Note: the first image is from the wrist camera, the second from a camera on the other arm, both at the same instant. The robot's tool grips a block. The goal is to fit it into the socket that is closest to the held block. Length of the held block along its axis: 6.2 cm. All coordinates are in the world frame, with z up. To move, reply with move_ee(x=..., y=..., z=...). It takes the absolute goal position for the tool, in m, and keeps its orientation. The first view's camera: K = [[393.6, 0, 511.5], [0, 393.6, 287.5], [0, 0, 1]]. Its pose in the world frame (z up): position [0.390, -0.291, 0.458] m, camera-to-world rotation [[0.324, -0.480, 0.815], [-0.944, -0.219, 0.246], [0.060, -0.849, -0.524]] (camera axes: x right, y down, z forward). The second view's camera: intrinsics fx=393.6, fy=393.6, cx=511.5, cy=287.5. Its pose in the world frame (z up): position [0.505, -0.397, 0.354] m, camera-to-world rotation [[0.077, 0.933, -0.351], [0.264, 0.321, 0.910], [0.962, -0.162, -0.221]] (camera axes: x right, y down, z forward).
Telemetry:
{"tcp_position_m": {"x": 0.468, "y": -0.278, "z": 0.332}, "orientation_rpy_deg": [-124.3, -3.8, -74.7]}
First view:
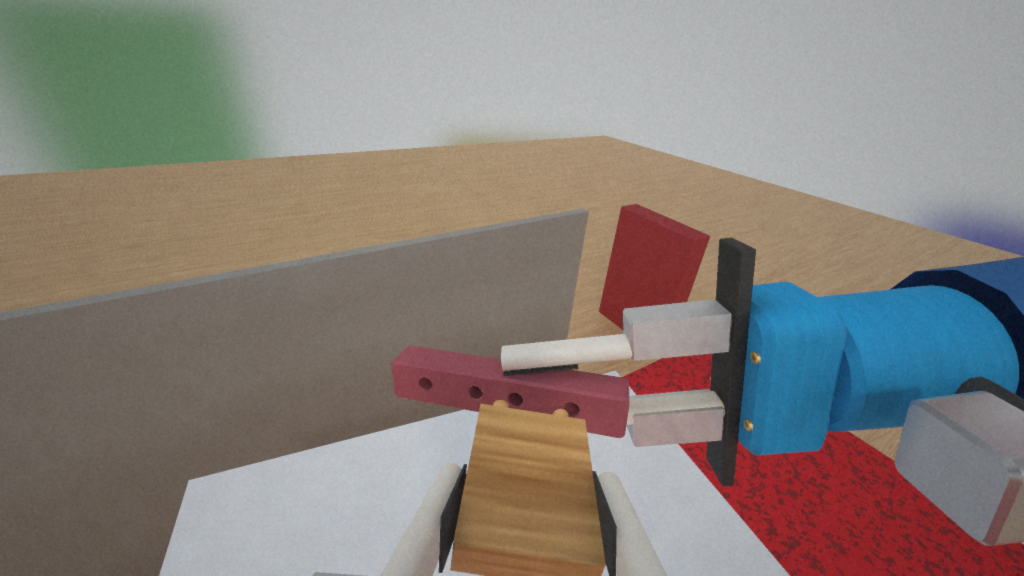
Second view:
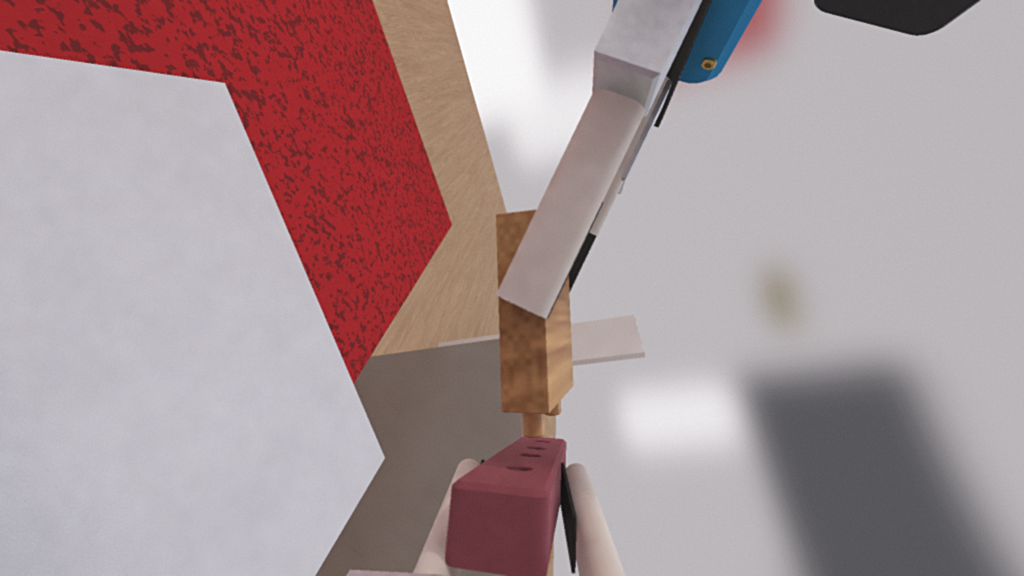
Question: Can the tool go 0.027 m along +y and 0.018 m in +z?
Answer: move_ee(x=0.468, y=-0.251, z=0.350)
